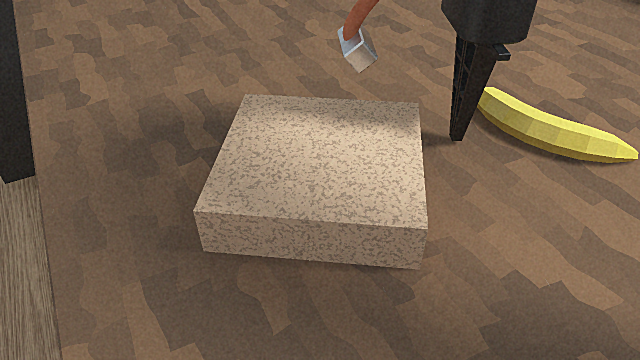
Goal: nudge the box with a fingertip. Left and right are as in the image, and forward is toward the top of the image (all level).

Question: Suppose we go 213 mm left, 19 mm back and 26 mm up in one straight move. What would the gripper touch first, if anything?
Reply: The box
